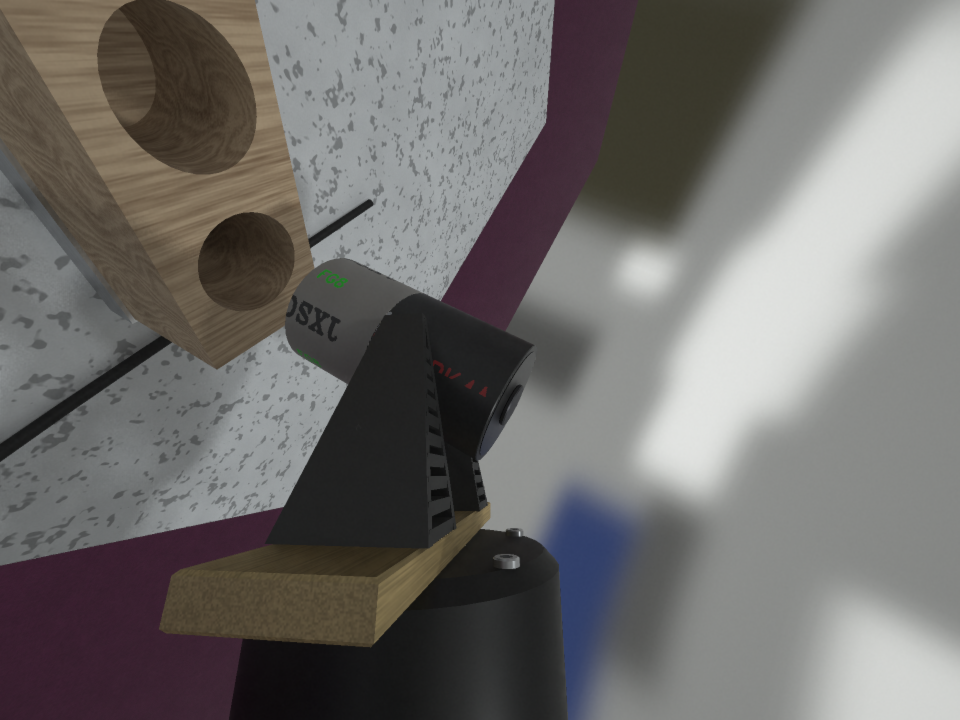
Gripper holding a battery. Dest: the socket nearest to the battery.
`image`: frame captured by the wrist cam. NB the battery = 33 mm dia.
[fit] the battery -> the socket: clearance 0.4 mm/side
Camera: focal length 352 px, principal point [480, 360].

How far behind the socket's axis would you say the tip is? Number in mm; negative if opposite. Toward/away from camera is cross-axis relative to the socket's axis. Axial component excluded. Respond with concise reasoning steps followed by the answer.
Tip at [332, 310], socket at [252, 264]
Gap along the axis ≈ 36.8 mm
Pushed straight in, it lands at [244, 265]
Its miss has a component of 6.0 px toward the viewer
Scale that way ≈ 2.76 px/mm
Offset = 6.0 / 2.76 = 2.2 mm
So: -2.2
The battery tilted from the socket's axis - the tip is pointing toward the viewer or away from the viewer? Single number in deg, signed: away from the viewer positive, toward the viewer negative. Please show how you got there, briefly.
If it were straight, the battery would be seen about 53° from end-on
It's seen about 51° from end-on
Its rear end leans 53 - 51 = 2° toward the viewer, so its tip points away from the viewer
So: 2
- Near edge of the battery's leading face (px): [293, 291]
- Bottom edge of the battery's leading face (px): [305, 358]
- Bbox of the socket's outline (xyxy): [197, 212, 294, 311]
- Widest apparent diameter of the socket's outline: 103 px
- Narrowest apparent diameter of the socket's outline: 92 px
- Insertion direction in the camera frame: [-0.87, -0.43, 0.22]
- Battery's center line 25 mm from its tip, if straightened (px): [399, 345]
